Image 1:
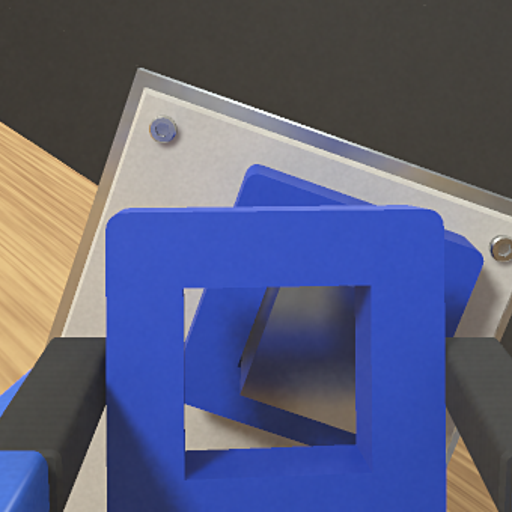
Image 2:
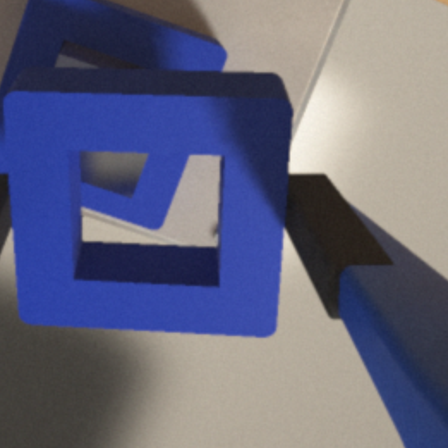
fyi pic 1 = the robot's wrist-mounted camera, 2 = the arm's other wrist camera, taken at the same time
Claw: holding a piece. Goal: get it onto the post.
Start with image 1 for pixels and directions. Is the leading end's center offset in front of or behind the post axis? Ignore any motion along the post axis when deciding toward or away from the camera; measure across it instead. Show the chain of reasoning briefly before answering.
Image 1: leading end at (270, 361), post at (331, 353)
Image 2: leading end at (149, 185), post at (96, 127)
Let g be the gap along the axis, d the offset away from image 1's camera, and s the offset to the right in image 1
s ≈ -8.9 mm
In image 1 it looks -0.8 mm out along the axis: 0.4 g + 0.91 d + 0.08 s = -0.8
In image 2 it looks 7.9 mm out along the axis: 0.31 g - 0.9 d + 0.3 s = 7.9
Solving: g = 14.9 mm, d = -6.6 mm
Final answer: in front
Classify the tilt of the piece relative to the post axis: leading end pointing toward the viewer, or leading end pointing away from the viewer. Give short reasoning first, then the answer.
If it were straight, the piece would be seen about 23° from end-on
It's seen about 15° from end-on
Its tail end leans 23 - 15 = 8° toward the viewer, so its leading end points away from the viewer
Final answer: away
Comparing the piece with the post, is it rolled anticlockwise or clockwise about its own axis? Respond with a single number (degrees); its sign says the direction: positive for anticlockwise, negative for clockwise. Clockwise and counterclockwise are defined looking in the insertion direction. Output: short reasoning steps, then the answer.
Across its leading end, its midline runs from (114, 365) to (422, 357)
Matched to the post, that would run from (122, 312) to (414, 408)
So it's rolled about 20° anticlockwise
Final answer: 20
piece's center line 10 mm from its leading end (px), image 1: (278, 381)
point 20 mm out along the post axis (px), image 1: (345, 415)
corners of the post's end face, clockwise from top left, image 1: (288, 265), (424, 312), (373, 439), (239, 395)
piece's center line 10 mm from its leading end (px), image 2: (145, 220)
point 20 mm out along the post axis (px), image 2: (89, 166)
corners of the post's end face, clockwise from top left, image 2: (59, 53), (171, 92), (131, 198), (22, 161)
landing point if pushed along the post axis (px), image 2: (147, 153)
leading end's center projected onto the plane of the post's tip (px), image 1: (268, 321)
